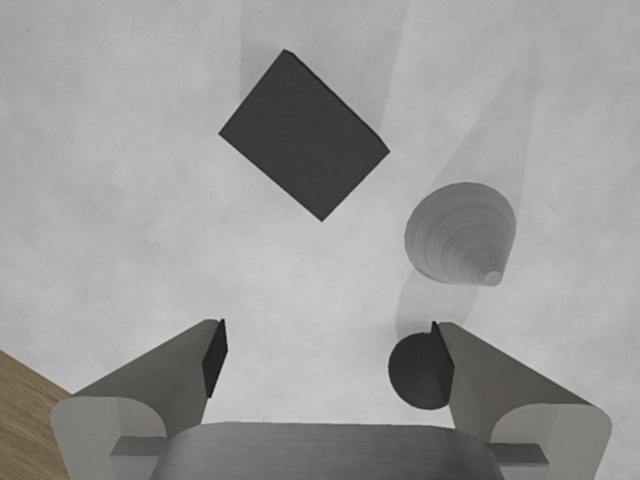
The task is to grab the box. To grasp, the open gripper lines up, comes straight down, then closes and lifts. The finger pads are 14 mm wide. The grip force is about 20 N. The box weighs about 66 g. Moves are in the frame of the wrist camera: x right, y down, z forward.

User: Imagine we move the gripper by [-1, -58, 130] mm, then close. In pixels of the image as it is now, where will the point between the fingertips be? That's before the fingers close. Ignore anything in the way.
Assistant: [322, 206]

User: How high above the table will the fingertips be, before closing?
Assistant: 25 mm

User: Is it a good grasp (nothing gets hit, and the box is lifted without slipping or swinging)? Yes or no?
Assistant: No
